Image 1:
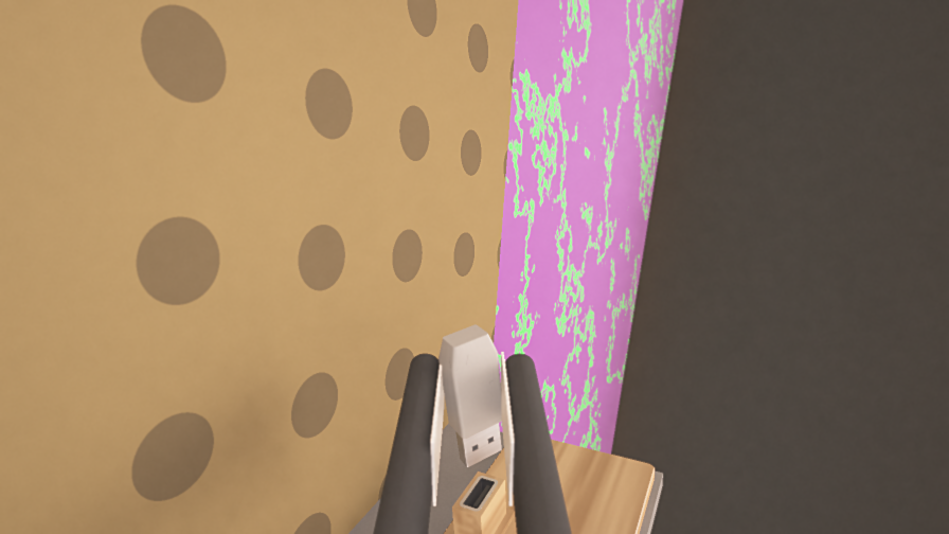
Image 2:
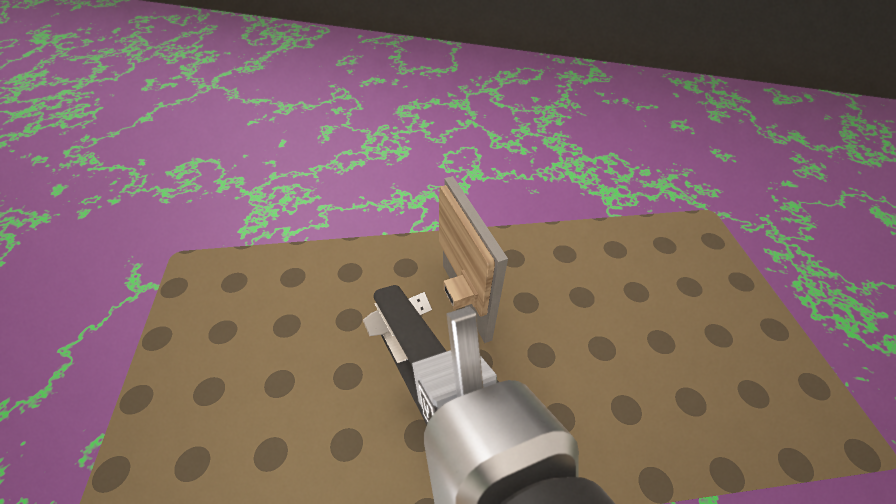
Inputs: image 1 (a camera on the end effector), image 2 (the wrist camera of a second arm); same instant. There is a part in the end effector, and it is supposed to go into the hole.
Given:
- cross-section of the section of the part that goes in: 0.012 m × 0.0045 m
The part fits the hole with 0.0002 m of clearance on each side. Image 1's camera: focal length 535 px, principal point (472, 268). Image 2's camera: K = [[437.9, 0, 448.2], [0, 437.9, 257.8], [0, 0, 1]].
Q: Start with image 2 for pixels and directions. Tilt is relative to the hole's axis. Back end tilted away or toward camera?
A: toward

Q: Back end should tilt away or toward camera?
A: away

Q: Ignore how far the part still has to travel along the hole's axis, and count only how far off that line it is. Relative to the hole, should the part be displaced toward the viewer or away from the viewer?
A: Away from the viewer

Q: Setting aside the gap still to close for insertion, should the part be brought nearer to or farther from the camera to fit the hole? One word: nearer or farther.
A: farther

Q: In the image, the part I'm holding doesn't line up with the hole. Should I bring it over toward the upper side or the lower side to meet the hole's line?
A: lower

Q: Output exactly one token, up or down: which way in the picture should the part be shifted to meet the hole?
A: down

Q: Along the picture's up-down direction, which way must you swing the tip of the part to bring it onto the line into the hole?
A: Downward

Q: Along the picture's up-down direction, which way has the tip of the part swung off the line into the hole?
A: Upward

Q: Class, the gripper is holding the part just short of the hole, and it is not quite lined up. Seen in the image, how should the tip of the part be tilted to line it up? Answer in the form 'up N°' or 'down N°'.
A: down 4.9°
